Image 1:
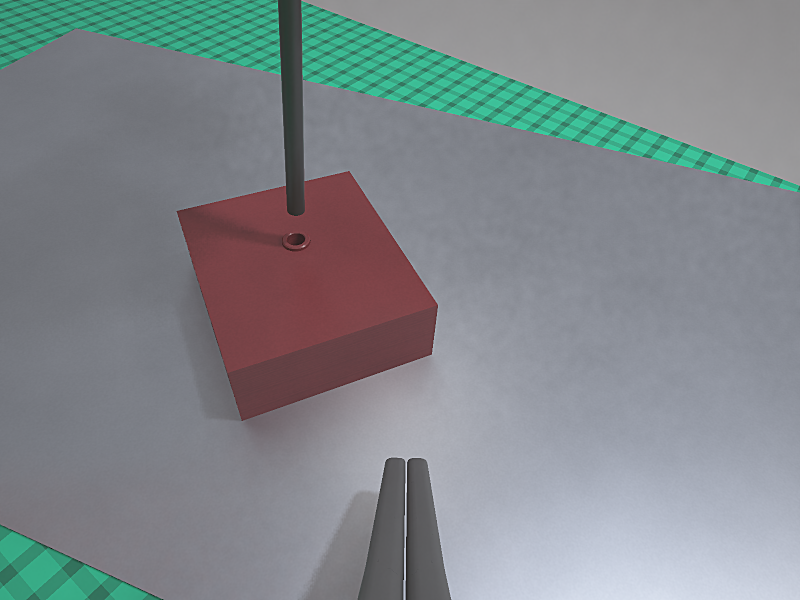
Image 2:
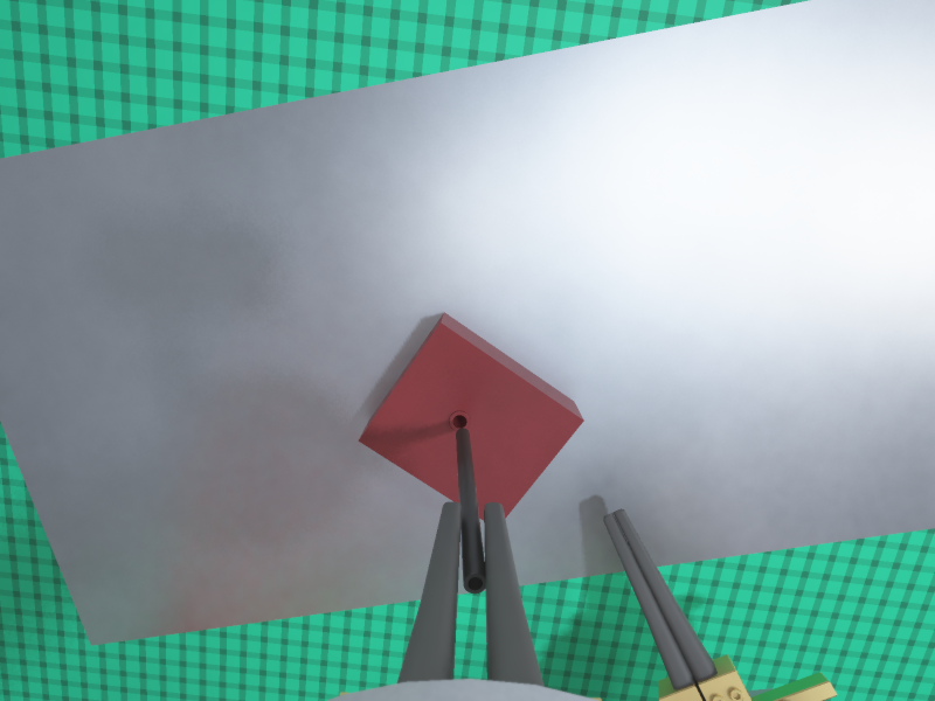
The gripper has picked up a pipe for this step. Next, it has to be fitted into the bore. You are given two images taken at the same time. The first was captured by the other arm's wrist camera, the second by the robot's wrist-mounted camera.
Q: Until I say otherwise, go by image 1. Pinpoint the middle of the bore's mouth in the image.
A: (295, 238)

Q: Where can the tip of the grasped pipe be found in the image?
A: (295, 210)

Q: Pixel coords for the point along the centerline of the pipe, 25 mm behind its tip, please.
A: (294, 147)

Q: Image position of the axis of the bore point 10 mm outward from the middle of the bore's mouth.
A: (293, 217)

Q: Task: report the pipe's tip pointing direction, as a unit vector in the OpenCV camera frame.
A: [-0.10, 0.68, 0.72]

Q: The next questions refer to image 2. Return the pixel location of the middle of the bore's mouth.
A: (459, 422)

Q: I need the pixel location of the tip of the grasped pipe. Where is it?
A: (462, 434)

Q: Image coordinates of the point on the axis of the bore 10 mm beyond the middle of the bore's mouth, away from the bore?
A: (458, 430)

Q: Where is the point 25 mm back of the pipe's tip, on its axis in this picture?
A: (464, 456)

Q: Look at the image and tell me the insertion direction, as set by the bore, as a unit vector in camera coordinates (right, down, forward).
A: [0.02, -0.24, 0.97]

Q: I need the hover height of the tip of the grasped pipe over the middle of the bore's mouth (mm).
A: 14.2

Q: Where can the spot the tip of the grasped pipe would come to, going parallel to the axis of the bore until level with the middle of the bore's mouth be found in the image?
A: (463, 422)

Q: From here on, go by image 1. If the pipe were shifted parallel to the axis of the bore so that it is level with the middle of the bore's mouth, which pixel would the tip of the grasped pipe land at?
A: (299, 240)

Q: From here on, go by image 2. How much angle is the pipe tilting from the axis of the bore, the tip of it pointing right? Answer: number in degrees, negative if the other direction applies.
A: -3.0

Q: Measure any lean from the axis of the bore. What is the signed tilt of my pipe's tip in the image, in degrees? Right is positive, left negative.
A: -3.0°

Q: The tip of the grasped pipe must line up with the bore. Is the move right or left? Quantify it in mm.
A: 1.8 mm left

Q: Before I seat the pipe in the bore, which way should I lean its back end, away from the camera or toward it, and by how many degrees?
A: Away from the camera, by 2.2 degrees.

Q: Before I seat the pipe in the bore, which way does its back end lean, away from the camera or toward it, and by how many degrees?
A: Toward the camera, by 2.2 degrees.

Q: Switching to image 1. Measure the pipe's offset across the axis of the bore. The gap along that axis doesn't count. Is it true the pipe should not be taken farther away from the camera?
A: No

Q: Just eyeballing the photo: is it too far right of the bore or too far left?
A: It's too far right.

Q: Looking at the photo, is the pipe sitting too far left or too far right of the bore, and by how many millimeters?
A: Too far right, 1.2 mm
